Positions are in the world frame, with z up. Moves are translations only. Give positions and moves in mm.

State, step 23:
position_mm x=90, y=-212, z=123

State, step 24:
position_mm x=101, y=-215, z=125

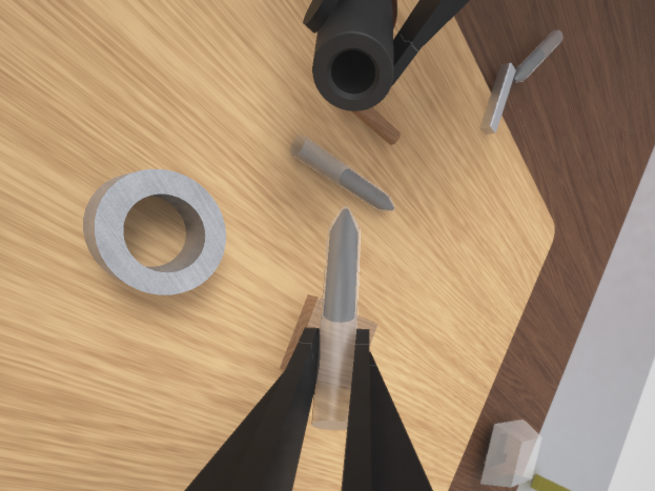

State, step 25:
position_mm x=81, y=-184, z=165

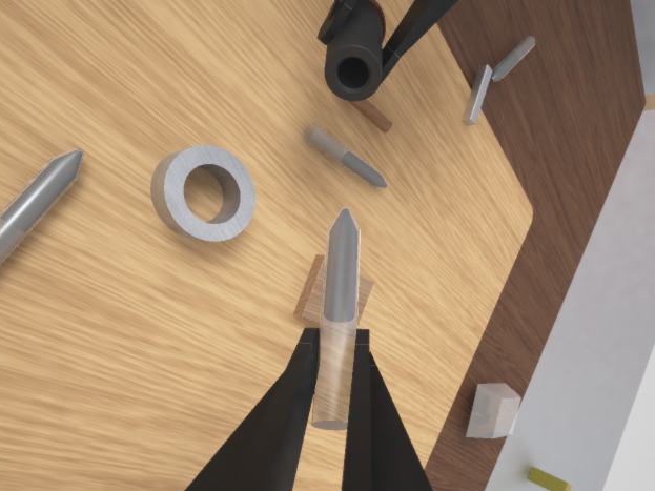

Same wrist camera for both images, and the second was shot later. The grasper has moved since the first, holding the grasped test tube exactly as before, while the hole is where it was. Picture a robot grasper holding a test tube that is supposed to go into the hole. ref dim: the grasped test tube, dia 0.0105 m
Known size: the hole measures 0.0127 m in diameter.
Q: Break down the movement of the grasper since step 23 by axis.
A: x=-9, y=28, z=42
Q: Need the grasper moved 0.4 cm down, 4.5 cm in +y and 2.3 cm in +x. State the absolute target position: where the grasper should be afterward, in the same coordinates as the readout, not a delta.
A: x=104, y=-139, z=161
